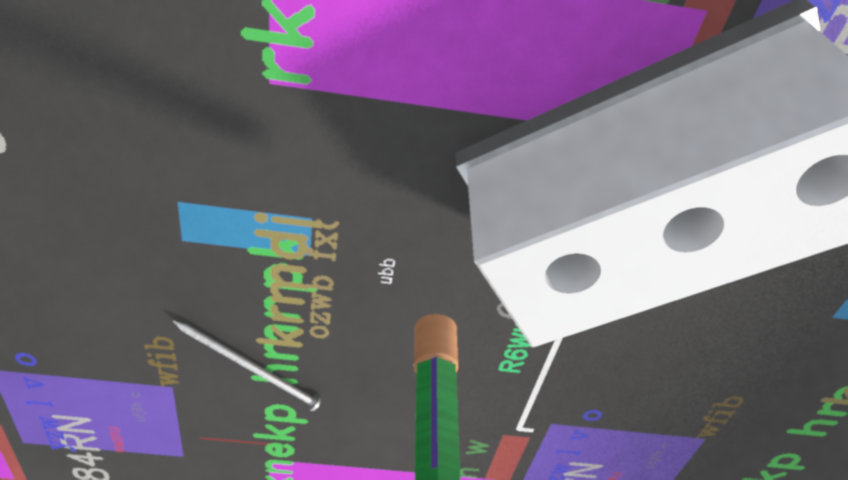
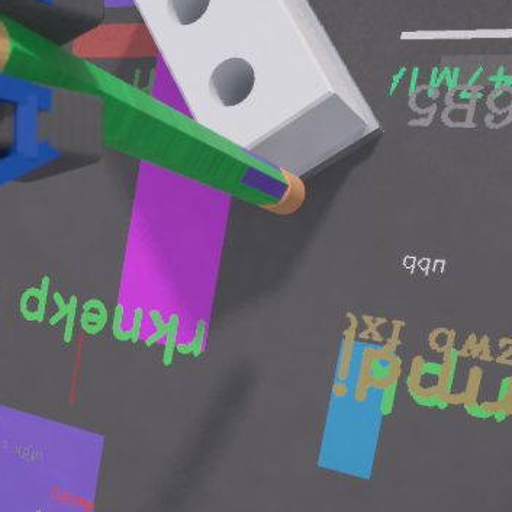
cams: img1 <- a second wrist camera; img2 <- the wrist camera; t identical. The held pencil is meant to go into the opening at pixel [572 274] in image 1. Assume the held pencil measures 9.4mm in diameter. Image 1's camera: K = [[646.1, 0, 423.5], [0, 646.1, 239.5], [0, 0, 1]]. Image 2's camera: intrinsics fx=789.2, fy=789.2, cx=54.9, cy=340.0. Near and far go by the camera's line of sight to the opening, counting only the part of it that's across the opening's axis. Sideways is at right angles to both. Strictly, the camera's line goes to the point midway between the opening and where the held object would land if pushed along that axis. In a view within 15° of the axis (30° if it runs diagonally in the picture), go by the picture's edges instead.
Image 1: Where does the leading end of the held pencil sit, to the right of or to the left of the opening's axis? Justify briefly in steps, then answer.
Leading end at x=435, y=325, opening at x=572, y=274
Gap along the axis ≈ 1.3 mm
Pushed straight in, it lands at x=435, y=320
Its miss has a component of 141.7 px left
Scale that way ≈ 4.61 px/mm
Offset = 141.7 / 4.61 = 30.7 mm
Answer: left
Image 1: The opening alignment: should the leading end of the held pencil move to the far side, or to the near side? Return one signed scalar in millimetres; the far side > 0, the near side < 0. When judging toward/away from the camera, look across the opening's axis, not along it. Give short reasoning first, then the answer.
Image 1: leading end at x=435, y=325, opening at x=572, y=274
Image 2: leading end at x=286, y=194, opening at x=231, y=82
Let g be the gap along the axis, d the offset away from image 1's camera, and s the offset to the right in image 1
s ≈ -30.7 mm
In image 1 it looks 4.5 mm out along the axis: 0.71 g + 0.7 d + 0.11 s = 4.5
In image 2 it looks -25.8 mm out along the axis: 0.45 g - 0.59 d + 0.66 s = -25.8
Solving: g = 1.1 mm, d = 10.2 mm
Answer: -10.2
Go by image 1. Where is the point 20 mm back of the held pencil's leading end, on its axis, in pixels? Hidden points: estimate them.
x=436, y=399
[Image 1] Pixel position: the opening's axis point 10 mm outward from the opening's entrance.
x=581, y=308
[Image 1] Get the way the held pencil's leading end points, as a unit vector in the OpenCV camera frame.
[0.01, -0.65, 0.76]
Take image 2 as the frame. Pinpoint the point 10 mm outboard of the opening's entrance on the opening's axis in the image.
x=215, y=70
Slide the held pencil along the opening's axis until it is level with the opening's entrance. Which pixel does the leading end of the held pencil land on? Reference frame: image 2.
x=287, y=195
